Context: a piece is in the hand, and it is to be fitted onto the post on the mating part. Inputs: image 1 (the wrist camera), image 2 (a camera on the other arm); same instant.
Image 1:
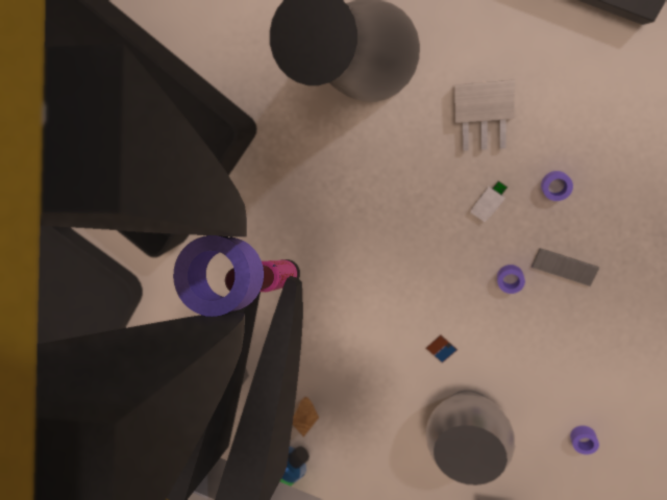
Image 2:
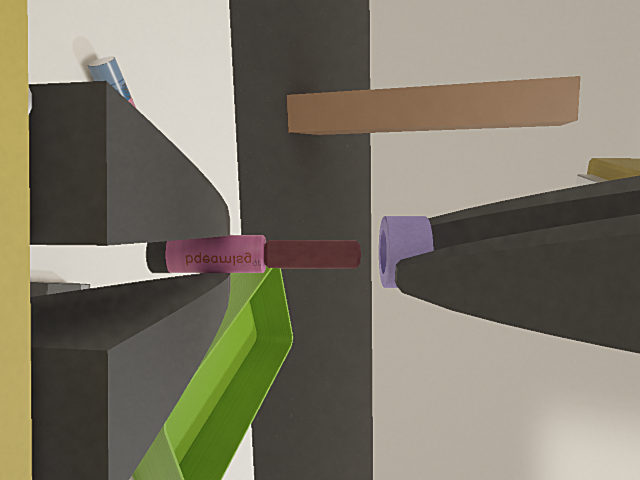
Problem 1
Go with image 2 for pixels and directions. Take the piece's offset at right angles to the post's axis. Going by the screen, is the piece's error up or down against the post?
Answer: The error is up on the screen.
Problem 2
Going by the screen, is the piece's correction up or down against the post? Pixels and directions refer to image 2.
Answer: The correction is down on the screen.
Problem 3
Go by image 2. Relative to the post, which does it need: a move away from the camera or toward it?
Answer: toward
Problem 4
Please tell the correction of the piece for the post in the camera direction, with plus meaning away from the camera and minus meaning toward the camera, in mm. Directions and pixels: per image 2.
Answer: -1.9 mm
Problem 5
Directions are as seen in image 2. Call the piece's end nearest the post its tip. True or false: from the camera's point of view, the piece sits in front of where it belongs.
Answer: False
